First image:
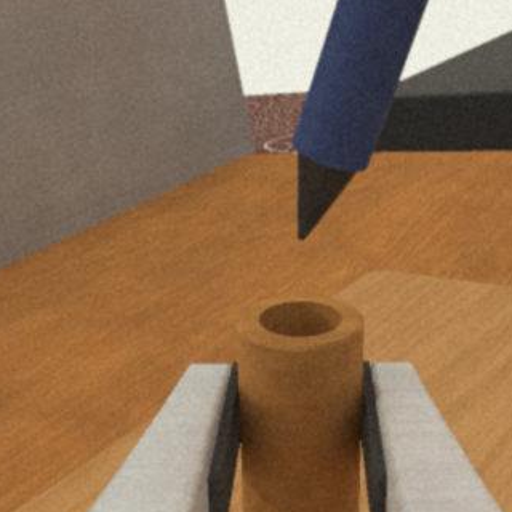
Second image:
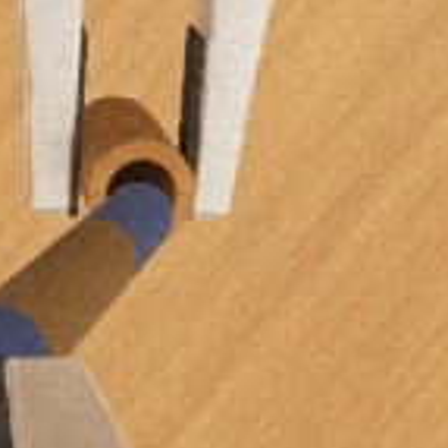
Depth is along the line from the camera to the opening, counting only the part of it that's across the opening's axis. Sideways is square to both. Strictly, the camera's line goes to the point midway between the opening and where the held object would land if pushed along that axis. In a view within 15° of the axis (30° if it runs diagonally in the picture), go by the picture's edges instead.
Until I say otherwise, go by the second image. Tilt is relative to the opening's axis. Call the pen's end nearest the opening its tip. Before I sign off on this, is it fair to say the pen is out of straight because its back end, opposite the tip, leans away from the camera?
No

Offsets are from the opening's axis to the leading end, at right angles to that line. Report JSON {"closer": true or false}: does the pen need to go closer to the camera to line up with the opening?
{"closer": false}

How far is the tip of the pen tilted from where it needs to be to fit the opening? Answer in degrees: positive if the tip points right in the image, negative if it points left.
+12°

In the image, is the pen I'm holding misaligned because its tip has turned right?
Yes

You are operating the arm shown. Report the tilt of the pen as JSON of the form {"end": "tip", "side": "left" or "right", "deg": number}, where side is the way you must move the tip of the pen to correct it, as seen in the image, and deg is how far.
{"end": "tip", "side": "left", "deg": 12}
